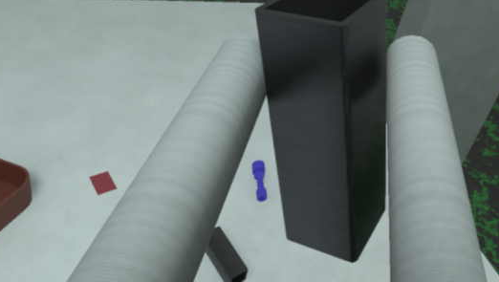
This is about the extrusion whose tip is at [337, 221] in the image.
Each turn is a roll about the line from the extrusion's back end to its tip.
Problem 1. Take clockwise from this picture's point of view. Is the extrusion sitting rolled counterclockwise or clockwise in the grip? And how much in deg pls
clockwise, 23 degrees
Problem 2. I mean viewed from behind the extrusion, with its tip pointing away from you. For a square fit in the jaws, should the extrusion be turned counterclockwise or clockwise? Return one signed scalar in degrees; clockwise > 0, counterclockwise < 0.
-23
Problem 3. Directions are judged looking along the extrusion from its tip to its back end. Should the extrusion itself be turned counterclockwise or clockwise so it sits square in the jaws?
clockwise
